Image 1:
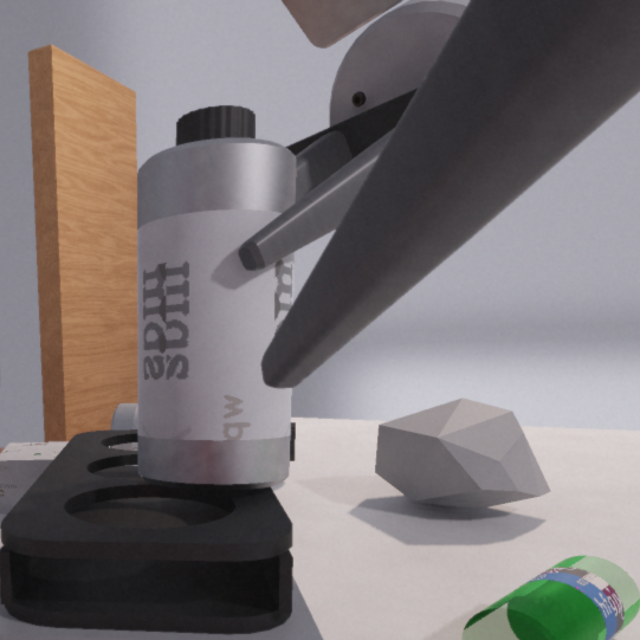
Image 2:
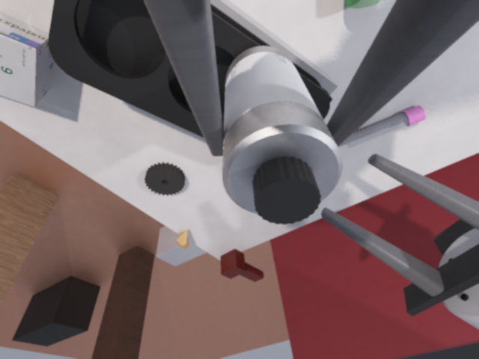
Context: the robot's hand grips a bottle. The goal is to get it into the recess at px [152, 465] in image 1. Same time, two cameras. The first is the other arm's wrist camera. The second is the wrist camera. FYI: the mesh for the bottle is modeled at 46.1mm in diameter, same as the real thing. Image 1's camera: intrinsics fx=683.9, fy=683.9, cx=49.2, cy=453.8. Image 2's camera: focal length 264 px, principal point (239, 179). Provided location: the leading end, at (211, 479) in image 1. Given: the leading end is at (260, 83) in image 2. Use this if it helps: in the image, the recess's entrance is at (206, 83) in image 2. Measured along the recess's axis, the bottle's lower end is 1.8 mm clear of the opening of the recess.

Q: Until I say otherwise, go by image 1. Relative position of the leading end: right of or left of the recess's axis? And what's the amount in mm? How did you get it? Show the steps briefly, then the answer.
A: Leading end at (211, 479), recess at (152, 465)
Gap along the axis ≈ 1.8 mm
Pushed straight in, it lands at (211, 484)
Its miss has a component of 58.4 px right
Scale that way ≈ 3.0 px/mm
Offset = 58.4 / 3.0 = 19.5 mm
Answer: 19.5 mm right
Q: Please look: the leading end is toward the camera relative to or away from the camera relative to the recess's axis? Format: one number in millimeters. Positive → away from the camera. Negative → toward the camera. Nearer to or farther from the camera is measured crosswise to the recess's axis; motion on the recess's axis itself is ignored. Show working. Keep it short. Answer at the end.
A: Image 1: leading end at (211, 479), recess at (152, 465)
Image 2: leading end at (260, 83), recess at (206, 83)
Let g be the gap along the axis, d the offset away from image 1's camera, and s the offset to the right in image 1
s ≈ 19.5 mm
In image 1 it looks -4.4 mm out along the axis: 0.98 g + 0.2 d - 0.01 s = -4.4
In image 2 it looks 35.3 mm across the axis (right is positive): -0.88 d + 0.48 s = 35.3
Solving: g = 1.7 mm, d = -29.5 mm
Answer: -29.5
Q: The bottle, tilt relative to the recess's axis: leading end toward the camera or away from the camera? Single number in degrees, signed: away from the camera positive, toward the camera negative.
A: -5
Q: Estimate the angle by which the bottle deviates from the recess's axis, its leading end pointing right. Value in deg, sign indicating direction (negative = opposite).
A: -1
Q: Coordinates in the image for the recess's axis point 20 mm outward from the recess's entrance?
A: (152, 411)
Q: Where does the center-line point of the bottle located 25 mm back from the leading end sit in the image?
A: (212, 399)
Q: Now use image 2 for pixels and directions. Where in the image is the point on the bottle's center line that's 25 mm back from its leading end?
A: (264, 99)
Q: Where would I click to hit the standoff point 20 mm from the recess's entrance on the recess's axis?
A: (206, 98)
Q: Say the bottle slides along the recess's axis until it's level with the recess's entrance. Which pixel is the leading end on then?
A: (260, 81)
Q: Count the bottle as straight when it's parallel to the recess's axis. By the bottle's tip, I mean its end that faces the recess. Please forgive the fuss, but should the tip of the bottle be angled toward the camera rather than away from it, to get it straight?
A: Yes
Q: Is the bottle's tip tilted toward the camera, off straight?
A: No.
